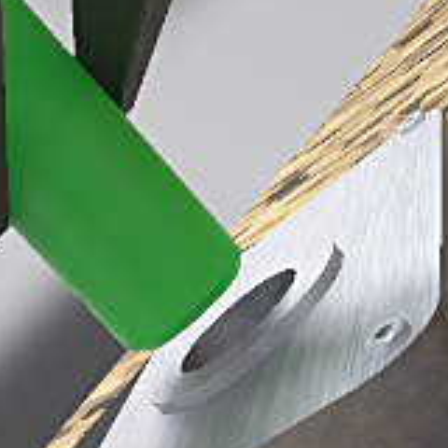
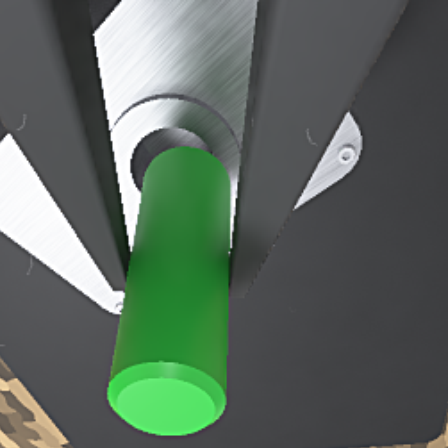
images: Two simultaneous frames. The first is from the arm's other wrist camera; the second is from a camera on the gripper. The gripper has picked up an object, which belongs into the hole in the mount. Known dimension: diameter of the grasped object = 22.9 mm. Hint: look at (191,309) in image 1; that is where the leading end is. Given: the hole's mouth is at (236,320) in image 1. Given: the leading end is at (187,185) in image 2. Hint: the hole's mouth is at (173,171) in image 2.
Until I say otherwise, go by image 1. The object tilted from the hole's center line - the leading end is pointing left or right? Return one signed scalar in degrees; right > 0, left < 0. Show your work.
Leading end at (191,309)
30 mm back along its center line: (56,160)
If it were straight, that would be at (56,160)
The difference has a component of 0.8 px right
At about 6.92 px/mm, that's 0.8 / 6.92 = 0.1 mm
Its back end leans asin(0.1 / 30) = 0° that way
So: 0

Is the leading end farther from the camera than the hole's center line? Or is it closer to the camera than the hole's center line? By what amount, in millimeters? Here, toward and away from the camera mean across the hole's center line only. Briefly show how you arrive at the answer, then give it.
Image 1: leading end at (191,309), hole at (236,320)
Image 2: leading end at (187,185), hole at (173,171)
Let g be the gap along the axis, d the offset away from image 1's camera, and s the offset to the right in image 1
s ≈ -3.8 mm
In image 1 it looks 5.8 mm out along the axis: 0.98 g + 0.22 d = 5.8
In image 2 it looks 2.7 mm out along the axis: 0.53 g + 0.82 d - 0.21 s = 2.7
Solving: g = 6.3 mm, d = -1.8 mm
So: closer, 1.8 mm
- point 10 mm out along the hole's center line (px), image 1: (193,273)
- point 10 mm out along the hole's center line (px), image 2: (170,194)
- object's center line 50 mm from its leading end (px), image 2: (174,325)
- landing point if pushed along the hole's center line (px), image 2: (188,171)
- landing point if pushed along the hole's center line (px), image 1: (219,339)
